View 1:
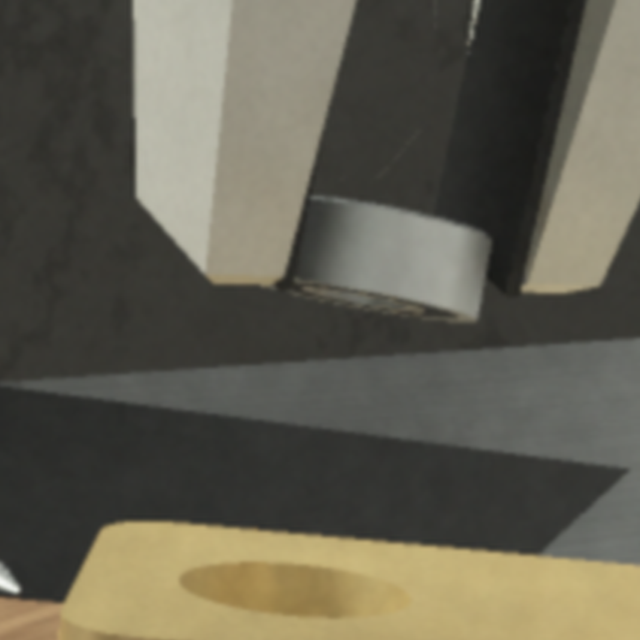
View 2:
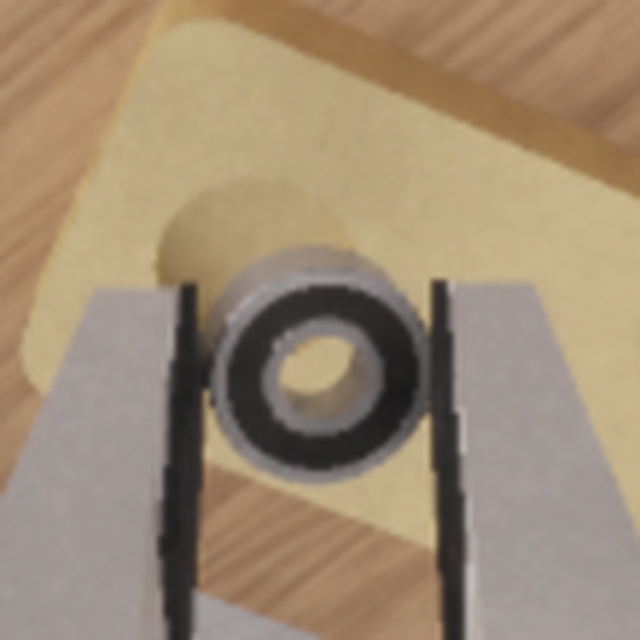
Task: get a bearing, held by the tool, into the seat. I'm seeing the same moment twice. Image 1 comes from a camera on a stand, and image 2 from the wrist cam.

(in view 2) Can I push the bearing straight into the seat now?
Not yet. Tilt the bearing's rear end 9° left and 9° to the far side, pivoting on its leading end. Shift the bearing 4.8 mm left and 3.5 mm to the far side. Then guide it straight in.
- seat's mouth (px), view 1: [294, 589]
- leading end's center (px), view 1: [363, 299]
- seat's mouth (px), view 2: [256, 271]
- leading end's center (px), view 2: [310, 352]
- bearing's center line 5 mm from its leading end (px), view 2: [320, 372]
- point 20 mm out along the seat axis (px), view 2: [248, 376]
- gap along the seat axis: 22.0 mm
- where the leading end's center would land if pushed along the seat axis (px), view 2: [312, 237]
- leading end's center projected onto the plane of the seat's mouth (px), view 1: [338, 578]
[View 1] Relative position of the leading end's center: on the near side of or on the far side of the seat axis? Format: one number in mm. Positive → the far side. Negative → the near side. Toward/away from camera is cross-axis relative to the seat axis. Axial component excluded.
5.0
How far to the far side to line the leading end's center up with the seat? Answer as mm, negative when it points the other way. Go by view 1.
-5.0
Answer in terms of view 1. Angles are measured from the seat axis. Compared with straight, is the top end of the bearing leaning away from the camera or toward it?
Away
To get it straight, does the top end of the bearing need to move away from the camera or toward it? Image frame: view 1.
Toward
